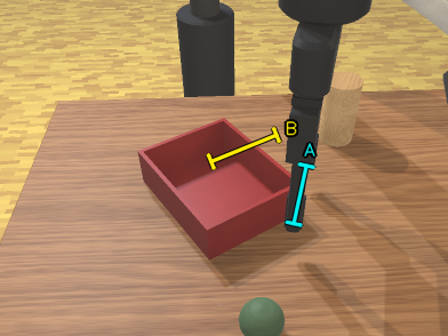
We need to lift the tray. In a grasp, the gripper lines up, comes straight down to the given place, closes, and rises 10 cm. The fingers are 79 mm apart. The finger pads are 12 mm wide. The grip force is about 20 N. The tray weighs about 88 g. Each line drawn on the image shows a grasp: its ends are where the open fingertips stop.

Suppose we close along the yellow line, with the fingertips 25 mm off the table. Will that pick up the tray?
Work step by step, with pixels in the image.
Open fingertips: [211, 161] and [276, 135]
Way in: clear.
The fingers overlap it by 12 mm from their tips.
Width at the pads: 3 mm
Once gripped, the pads press on it head-on.
Weight: about 88 g
Center of mass: [217, 186], 52 mm horizontally from the middle of where it's gripped
The pads can hold that.
Answer: Yes
